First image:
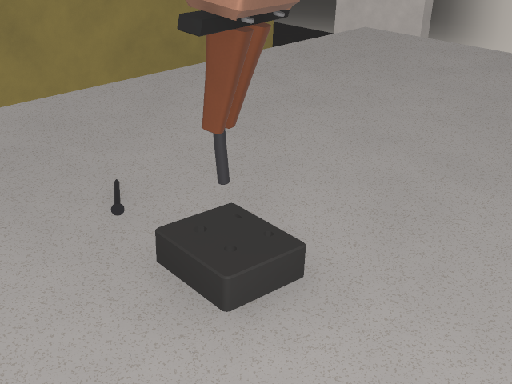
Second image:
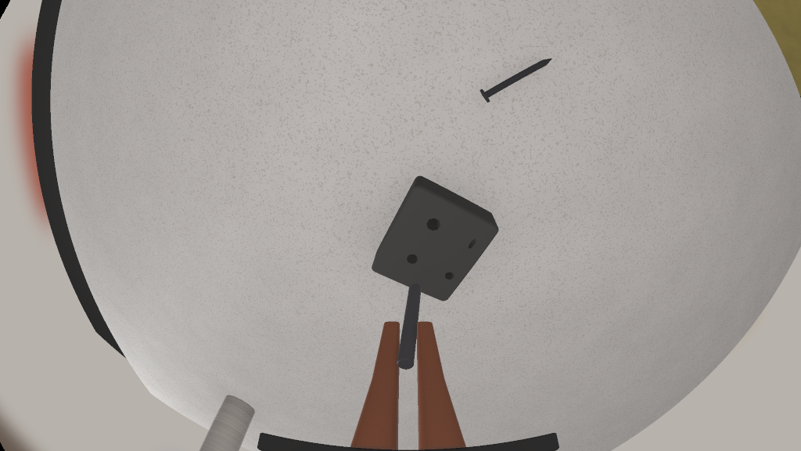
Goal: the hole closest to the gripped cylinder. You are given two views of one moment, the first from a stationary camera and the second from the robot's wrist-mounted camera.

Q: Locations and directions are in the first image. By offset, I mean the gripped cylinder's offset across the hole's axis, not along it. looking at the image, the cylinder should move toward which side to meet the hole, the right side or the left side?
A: the right side

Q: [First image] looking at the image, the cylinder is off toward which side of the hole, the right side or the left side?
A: the left side

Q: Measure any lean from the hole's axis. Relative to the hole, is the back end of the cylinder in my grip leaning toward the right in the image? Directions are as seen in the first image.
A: No

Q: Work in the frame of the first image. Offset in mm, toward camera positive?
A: -5.2 mm

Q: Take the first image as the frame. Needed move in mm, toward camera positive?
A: 5.2 mm
